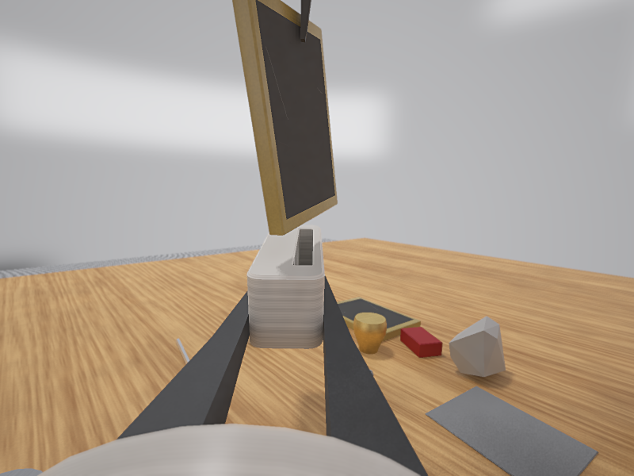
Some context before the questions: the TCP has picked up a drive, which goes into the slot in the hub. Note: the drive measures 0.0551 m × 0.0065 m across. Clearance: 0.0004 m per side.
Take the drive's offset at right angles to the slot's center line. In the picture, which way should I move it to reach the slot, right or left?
left
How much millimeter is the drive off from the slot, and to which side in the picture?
1.7 mm to the right
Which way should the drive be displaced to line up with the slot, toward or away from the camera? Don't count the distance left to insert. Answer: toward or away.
away
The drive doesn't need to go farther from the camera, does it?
Yes, it does.
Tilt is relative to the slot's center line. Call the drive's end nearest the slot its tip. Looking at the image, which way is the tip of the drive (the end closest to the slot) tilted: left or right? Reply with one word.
right
